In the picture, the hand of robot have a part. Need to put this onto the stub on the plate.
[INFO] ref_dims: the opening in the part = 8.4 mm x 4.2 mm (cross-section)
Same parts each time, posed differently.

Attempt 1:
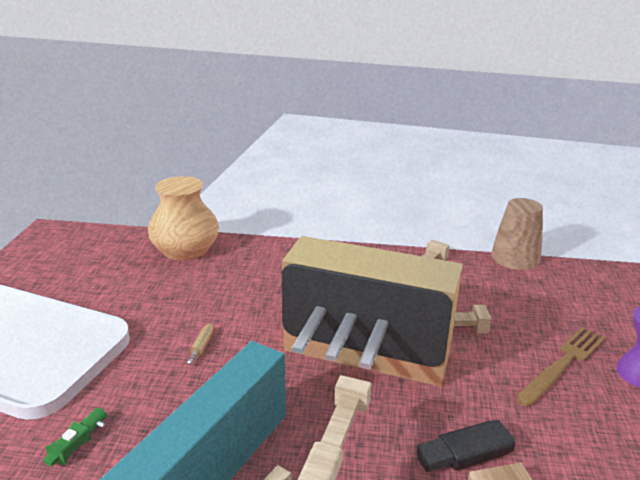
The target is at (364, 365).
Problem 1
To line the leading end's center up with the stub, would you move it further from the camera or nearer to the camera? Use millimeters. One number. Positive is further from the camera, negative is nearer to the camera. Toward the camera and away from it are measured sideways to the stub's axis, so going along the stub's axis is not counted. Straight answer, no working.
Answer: 0.1

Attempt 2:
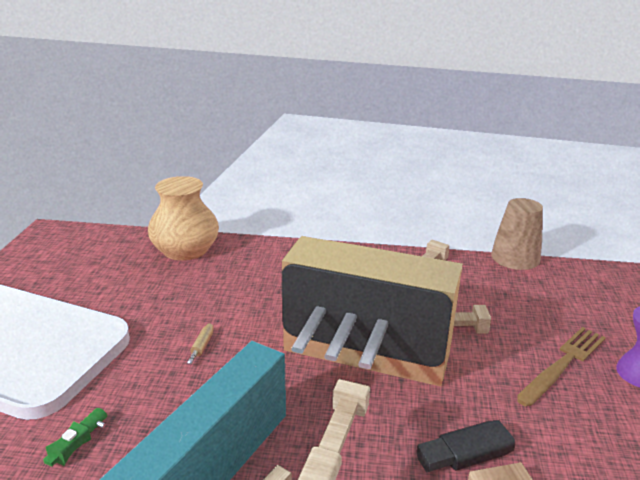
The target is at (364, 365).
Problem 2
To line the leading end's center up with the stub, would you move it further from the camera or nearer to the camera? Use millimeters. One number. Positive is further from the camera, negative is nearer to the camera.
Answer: 0.0
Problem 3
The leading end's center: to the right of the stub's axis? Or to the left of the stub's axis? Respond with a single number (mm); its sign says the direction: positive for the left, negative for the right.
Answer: 0.0

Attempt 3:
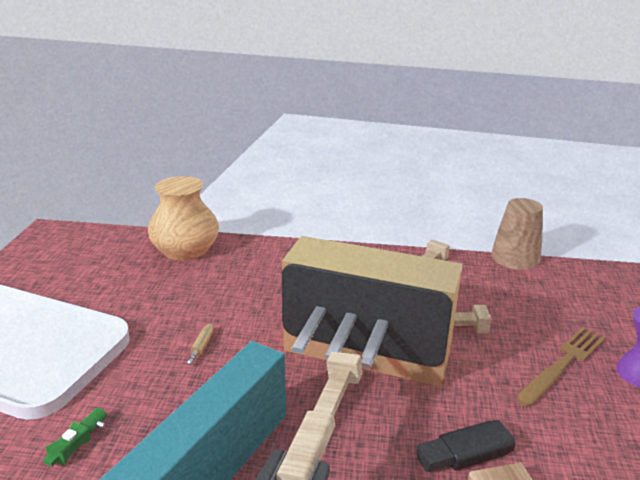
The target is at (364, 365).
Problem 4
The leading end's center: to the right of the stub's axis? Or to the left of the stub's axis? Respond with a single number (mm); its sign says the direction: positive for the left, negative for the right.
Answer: 10.6

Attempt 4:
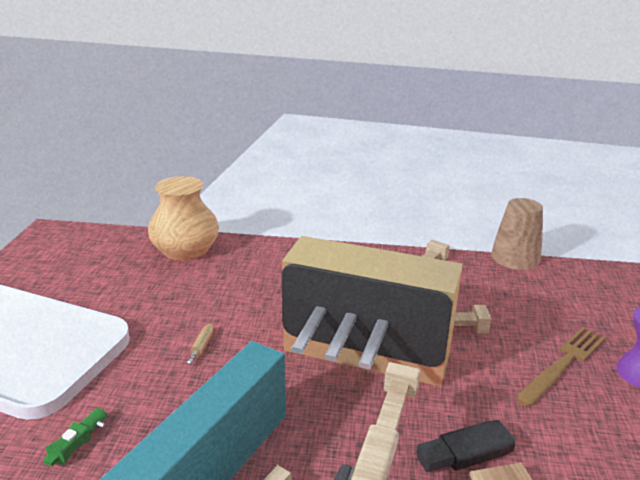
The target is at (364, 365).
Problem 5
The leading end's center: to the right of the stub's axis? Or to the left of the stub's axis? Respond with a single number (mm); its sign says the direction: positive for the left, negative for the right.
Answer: -23.6

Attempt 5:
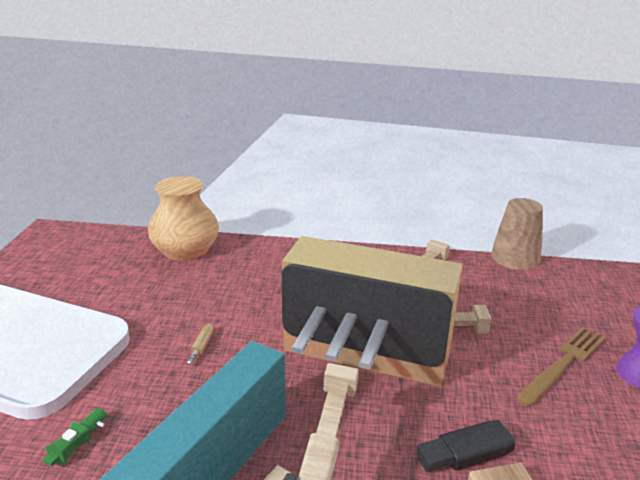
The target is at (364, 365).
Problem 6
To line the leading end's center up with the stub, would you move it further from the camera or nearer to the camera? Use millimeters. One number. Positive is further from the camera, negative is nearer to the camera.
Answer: -5.0
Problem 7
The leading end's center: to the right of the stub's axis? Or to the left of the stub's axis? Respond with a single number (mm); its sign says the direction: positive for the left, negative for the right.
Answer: 10.2

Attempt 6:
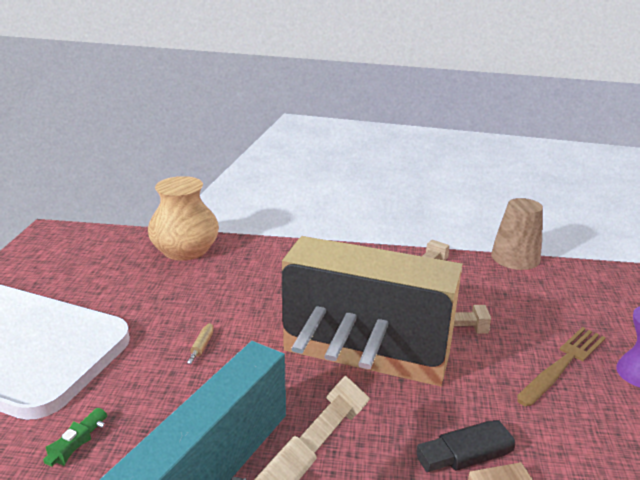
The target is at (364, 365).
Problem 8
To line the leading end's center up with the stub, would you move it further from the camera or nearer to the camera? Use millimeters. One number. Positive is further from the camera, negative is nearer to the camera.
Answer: 2.3
